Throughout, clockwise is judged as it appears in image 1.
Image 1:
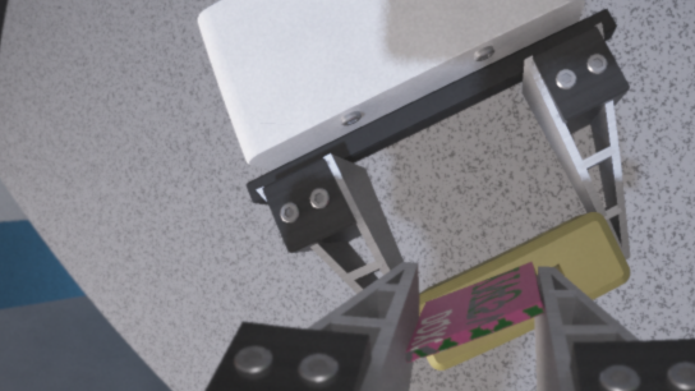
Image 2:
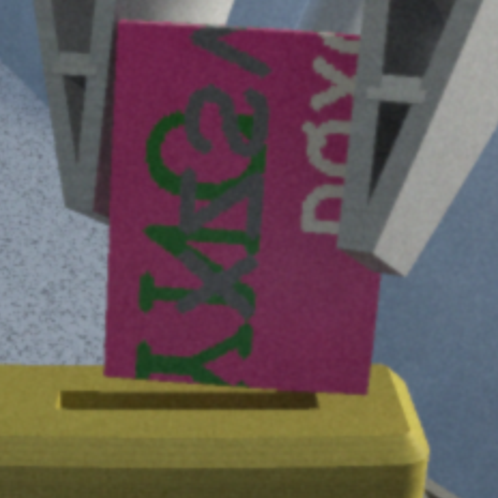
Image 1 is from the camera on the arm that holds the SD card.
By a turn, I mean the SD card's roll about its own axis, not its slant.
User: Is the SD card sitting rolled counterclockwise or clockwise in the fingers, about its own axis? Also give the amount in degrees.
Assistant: 24.0 degrees counterclockwise
